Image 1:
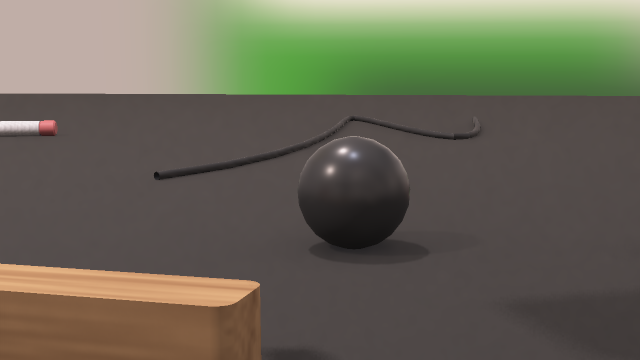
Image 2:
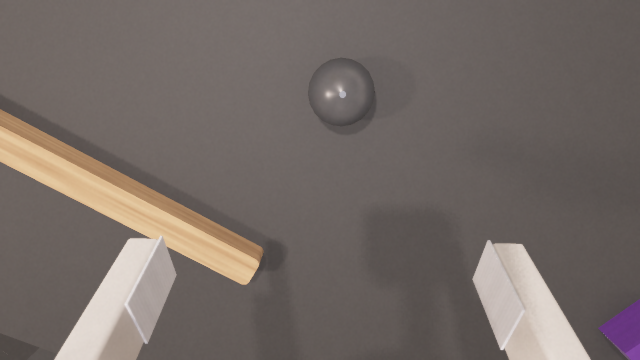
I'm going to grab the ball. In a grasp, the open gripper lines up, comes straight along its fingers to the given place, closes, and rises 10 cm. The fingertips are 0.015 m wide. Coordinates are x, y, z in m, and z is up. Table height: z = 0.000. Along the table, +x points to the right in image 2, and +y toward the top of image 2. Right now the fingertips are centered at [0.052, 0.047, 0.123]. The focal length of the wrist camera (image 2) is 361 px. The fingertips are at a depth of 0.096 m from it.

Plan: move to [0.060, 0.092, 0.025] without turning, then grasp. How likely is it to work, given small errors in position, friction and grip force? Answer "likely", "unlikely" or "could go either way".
could go either way
